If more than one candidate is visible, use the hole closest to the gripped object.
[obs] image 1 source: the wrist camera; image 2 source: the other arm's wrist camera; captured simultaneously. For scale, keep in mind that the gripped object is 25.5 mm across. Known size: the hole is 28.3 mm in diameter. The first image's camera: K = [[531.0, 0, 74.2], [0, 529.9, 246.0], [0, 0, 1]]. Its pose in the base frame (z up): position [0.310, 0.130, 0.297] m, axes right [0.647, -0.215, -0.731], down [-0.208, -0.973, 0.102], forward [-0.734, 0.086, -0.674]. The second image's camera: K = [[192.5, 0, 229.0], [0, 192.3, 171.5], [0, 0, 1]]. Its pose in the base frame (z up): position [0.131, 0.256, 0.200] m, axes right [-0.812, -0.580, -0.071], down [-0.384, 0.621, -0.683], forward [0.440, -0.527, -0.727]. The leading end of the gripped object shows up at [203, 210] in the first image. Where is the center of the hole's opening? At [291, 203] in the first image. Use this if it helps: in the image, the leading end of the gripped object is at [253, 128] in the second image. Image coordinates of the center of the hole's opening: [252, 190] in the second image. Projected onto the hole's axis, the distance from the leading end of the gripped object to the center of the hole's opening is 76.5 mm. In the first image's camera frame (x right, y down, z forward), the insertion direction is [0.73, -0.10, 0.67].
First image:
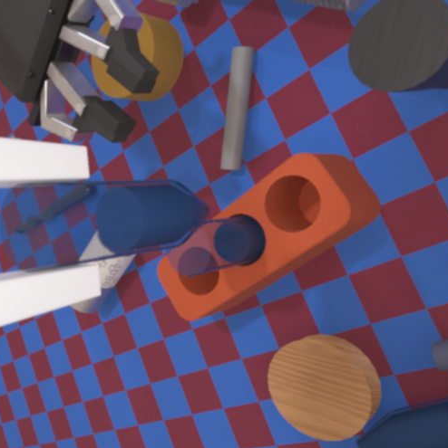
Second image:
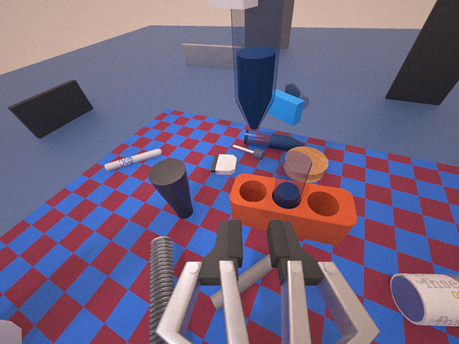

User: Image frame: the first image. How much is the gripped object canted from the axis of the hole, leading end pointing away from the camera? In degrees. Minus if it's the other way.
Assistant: 0
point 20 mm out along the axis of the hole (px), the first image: [272, 206]
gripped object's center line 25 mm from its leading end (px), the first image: [163, 214]
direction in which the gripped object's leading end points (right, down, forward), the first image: [0.73, -0.10, 0.67]
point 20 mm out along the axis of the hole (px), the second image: [253, 177]
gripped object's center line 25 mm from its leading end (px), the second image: [254, 95]
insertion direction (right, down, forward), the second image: [0.07, 0.68, 0.73]
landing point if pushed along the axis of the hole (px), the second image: [252, 191]
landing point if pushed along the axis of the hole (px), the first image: [291, 201]
